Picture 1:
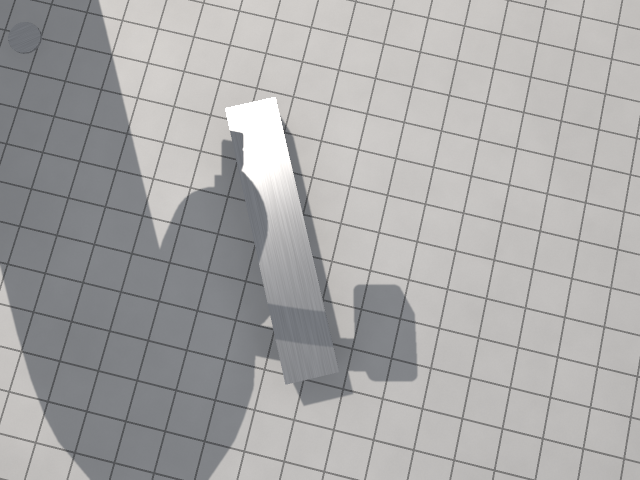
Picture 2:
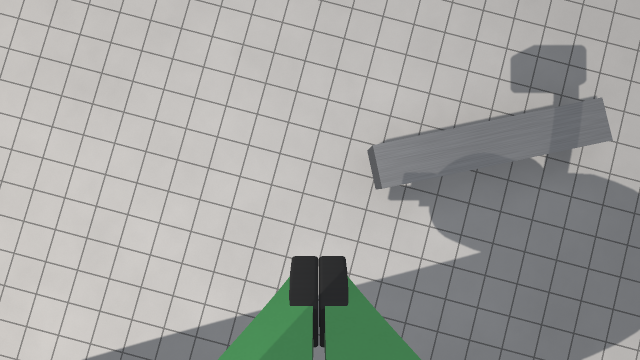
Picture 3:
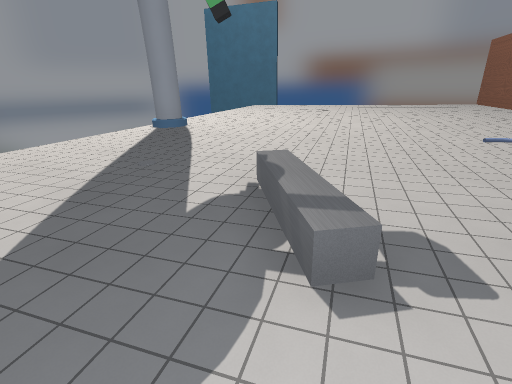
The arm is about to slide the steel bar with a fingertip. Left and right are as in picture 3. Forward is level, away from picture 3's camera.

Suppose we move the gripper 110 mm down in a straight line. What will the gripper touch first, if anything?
Nothing
